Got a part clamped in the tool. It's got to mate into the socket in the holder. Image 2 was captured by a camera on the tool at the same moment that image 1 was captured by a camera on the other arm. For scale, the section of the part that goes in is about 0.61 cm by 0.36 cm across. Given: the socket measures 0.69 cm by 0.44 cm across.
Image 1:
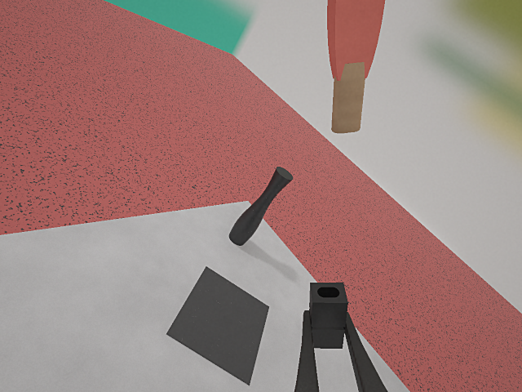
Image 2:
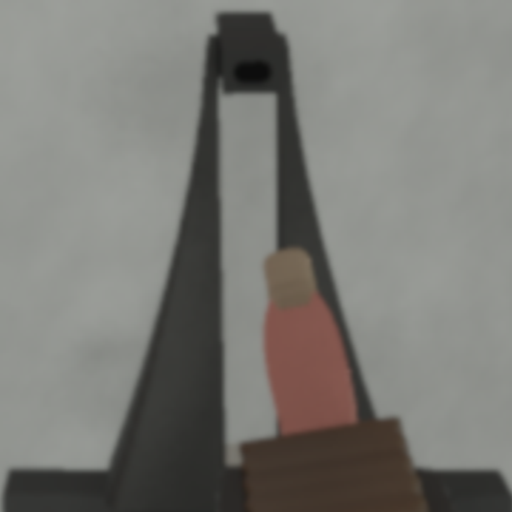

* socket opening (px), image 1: (328,292)
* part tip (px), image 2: (285,261)
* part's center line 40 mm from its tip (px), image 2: (327,474)
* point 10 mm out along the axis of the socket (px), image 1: (330,268)
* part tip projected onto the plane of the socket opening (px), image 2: (251,103)
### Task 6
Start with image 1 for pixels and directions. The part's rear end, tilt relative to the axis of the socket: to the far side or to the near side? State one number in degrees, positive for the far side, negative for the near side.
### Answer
-0.5
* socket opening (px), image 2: (252,72)
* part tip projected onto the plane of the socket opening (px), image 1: (330,307)
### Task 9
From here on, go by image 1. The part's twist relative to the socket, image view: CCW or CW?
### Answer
CCW
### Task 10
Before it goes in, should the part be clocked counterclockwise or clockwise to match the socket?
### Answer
clockwise
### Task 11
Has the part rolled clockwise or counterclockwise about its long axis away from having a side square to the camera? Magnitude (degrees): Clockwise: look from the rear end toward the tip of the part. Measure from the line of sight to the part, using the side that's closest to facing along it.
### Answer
counterclockwise, 23.6°
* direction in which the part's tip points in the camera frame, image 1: [0.06, 0.86, 0.51]
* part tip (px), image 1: (345,130)
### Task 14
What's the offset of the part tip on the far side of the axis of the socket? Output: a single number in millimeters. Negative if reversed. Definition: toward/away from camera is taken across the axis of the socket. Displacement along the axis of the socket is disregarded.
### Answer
-5.9
